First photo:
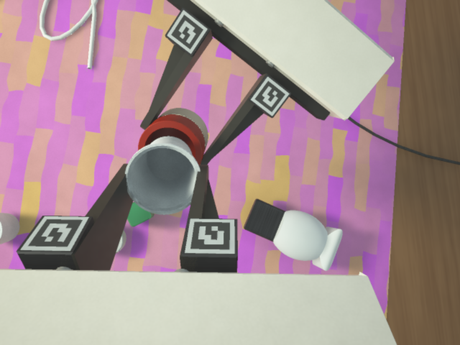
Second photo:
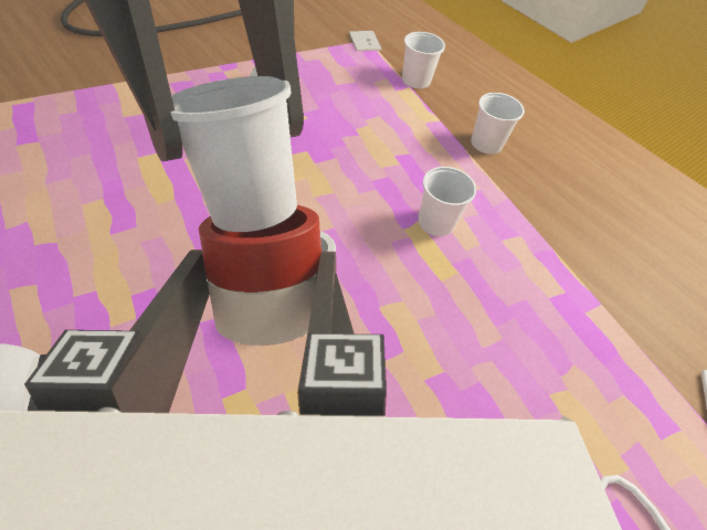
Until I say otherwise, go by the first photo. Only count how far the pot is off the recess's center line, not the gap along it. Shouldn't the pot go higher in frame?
Yes
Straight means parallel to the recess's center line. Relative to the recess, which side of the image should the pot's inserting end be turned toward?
Right
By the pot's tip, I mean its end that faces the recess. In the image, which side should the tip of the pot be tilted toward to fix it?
Right
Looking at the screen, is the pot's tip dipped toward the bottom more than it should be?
Yes
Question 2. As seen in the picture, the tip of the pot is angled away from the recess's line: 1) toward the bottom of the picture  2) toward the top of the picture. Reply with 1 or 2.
1
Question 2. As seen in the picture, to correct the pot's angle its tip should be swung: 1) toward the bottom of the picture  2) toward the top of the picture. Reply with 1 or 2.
2
